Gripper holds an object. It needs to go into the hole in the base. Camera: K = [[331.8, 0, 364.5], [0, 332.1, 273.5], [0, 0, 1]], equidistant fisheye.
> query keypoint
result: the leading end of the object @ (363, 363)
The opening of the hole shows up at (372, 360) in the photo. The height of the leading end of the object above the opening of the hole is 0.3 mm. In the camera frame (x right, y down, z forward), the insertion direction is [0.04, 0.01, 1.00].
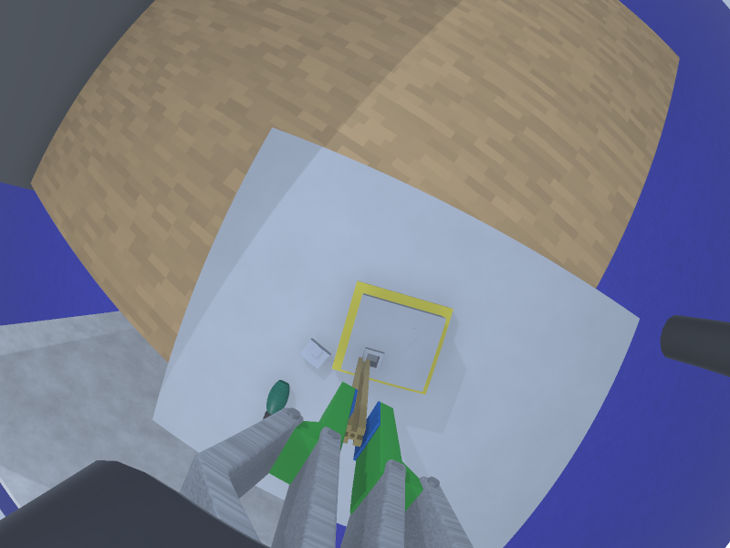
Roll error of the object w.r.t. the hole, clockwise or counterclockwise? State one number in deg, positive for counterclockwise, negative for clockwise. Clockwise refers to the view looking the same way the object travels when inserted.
+2.1
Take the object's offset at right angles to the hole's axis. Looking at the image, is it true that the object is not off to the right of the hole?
Yes
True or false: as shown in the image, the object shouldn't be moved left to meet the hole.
True
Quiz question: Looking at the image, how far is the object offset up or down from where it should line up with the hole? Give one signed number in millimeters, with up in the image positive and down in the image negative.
-2.7 mm
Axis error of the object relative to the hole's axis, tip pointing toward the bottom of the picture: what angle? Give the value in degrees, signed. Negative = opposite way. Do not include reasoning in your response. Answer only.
+0.8
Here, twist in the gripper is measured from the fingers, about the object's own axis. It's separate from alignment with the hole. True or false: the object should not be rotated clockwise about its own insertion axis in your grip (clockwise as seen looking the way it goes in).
False
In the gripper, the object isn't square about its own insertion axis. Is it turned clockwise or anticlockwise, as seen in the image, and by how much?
anticlockwise, 15.3°
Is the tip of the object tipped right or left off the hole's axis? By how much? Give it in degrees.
0.8° left
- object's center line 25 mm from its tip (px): (362, 371)
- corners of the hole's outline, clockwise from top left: (367, 353), (379, 356), (376, 368), (364, 364)
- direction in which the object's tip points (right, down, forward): [0.03, 0.02, 1.00]
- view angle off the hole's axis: 14.5°
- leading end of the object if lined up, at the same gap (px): (372, 360)
